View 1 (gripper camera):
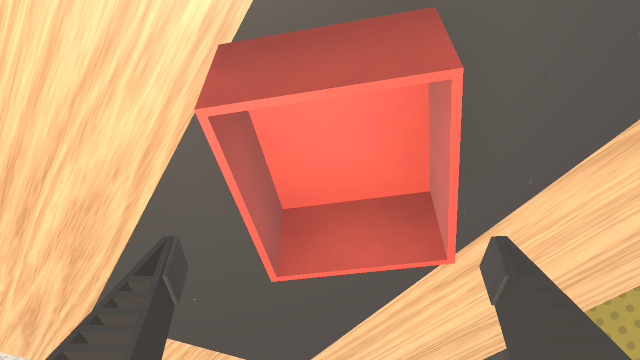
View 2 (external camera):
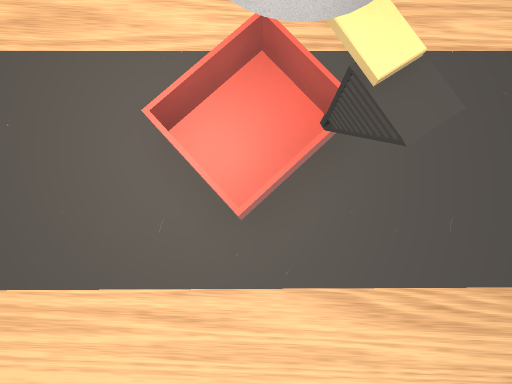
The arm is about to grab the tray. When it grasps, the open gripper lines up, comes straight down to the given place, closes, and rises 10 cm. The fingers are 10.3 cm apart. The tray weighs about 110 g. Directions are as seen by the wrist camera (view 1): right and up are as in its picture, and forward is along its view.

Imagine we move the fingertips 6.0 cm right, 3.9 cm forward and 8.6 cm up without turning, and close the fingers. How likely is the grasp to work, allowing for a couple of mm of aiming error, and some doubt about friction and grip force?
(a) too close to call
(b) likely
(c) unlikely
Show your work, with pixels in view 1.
Open fingertips: [351, 38] and [591, 37]
Their height above the table: 1.8 cm
Way in: a finger hits the tray at [352, 94].
Answer: c

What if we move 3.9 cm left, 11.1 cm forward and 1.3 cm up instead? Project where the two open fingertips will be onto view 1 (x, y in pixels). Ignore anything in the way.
[175, 199] and [348, 199]
